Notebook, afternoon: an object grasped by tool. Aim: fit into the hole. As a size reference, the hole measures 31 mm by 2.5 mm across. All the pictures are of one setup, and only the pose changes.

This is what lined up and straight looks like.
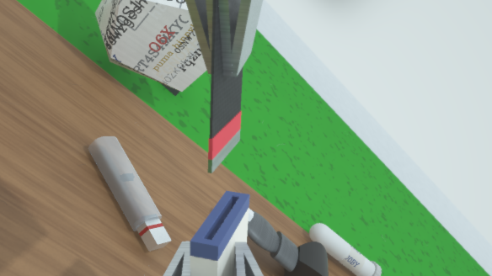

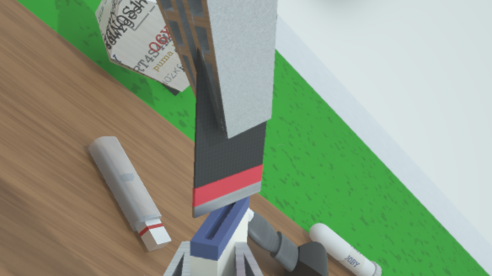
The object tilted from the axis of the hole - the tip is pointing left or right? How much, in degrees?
1.1° left
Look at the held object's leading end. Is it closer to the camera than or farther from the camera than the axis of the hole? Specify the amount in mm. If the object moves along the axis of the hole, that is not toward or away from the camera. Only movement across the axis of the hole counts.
2.6 mm farther
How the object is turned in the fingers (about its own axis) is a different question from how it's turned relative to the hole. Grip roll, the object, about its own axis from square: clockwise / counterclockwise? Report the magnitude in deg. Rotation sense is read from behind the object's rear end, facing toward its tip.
11.1° counterclockwise
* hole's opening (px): [222, 215]
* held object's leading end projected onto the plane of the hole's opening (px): [227, 212]

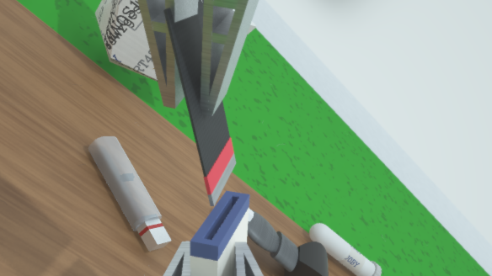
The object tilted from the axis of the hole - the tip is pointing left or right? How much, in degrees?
13.4° right
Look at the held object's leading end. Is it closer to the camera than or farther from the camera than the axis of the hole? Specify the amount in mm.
7.5 mm farther
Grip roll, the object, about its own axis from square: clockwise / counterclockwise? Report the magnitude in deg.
1.4° counterclockwise
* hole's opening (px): [222, 215]
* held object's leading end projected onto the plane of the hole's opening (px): [223, 205]

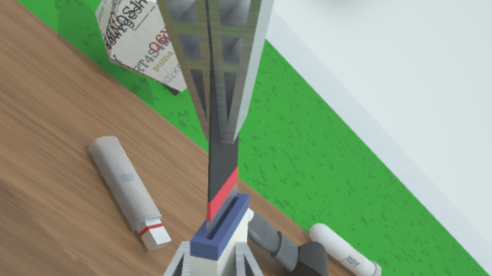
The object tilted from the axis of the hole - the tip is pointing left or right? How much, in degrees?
0.3° right
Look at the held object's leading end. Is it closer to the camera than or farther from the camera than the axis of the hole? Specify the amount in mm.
0.0 mm
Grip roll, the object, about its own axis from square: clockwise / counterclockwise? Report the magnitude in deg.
0.0°
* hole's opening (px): [222, 215]
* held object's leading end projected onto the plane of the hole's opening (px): [222, 215]

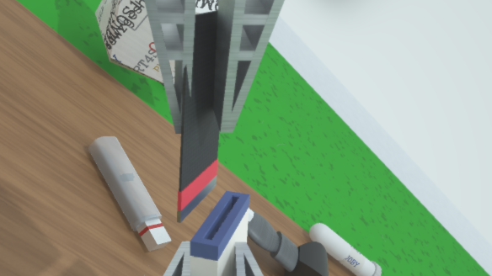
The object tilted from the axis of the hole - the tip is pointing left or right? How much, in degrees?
2.3° left
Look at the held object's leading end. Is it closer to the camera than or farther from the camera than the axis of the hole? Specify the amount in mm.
0.6 mm farther
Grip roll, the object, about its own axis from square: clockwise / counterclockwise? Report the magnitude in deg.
30.5° clockwise
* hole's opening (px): [222, 215]
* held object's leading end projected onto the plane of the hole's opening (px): [197, 213]

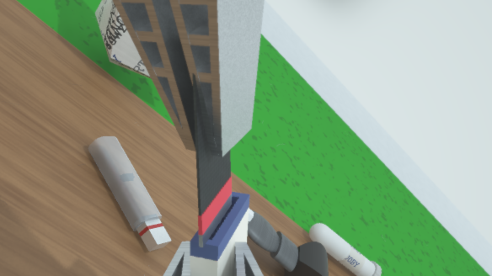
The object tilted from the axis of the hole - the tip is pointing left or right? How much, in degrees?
3.1° right
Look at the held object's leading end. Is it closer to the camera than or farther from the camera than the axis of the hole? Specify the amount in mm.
5.9 mm closer
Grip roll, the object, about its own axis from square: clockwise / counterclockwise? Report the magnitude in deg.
17.5° counterclockwise
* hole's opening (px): [222, 215]
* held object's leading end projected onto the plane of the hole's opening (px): [216, 224]

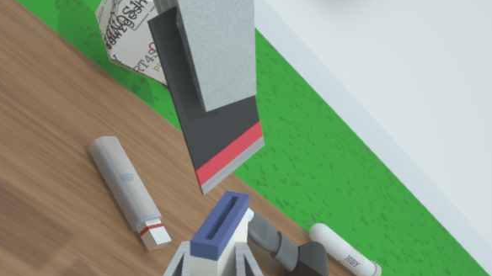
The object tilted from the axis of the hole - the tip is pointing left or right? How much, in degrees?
13.4° right
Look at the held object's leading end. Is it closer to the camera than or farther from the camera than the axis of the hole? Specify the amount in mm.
11.0 mm farther
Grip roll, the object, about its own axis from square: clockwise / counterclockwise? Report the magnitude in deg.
21.6° counterclockwise
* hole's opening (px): [222, 215]
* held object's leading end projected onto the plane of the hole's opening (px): [232, 200]
